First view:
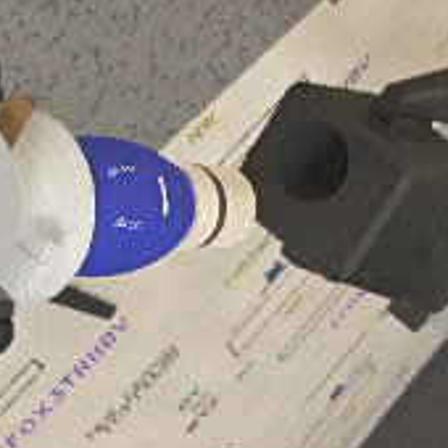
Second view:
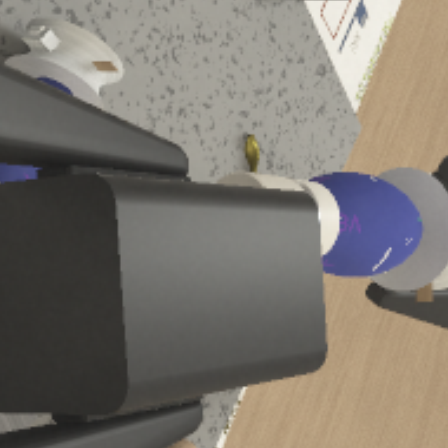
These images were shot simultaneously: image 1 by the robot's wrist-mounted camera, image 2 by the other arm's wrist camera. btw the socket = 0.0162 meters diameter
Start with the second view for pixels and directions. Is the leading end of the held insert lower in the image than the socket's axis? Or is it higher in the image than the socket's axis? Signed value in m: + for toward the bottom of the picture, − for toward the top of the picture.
-0.0151
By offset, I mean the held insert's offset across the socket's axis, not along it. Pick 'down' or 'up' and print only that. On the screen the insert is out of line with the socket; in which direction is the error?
up
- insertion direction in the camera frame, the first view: [0.40, -0.05, 0.91]
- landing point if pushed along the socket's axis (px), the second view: [198, 213]
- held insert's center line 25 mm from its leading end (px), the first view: [145, 206]
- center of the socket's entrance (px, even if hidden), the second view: [235, 302]
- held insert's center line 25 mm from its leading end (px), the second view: [319, 222]
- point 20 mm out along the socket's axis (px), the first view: [259, 159]
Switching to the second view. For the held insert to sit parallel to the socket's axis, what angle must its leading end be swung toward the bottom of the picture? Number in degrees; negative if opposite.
2
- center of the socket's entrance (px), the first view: [311, 161]
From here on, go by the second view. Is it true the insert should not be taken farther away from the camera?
Yes
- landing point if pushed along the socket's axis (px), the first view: [247, 205]
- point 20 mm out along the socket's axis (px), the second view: [307, 297]
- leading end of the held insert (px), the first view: [221, 206]
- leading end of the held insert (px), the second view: [237, 215]
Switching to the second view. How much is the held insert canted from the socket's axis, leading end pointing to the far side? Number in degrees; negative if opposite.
0
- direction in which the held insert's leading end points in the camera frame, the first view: [0.39, -0.03, 0.92]
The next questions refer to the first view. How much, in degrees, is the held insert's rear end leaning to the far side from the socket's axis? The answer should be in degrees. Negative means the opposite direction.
-1
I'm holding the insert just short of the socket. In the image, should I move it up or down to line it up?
up
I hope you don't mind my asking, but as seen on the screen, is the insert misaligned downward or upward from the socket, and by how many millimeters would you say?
Downward, 8.4 mm
